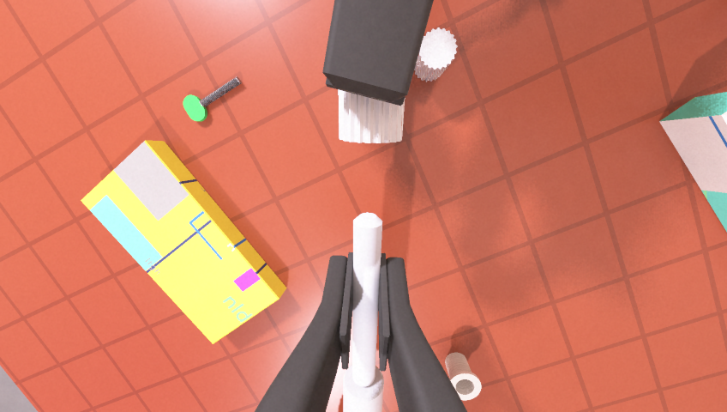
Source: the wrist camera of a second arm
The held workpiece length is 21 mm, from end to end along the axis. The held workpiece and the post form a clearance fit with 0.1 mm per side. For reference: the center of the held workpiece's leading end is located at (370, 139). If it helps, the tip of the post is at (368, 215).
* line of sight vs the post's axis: 67 degrees
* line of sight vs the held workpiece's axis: 83 degrees
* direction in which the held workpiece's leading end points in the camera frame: [-0.02, 0.93, 0.36]
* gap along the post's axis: 21 mm
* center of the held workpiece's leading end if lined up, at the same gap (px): (370, 140)
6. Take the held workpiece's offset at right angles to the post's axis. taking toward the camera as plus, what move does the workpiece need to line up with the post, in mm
+3 mm
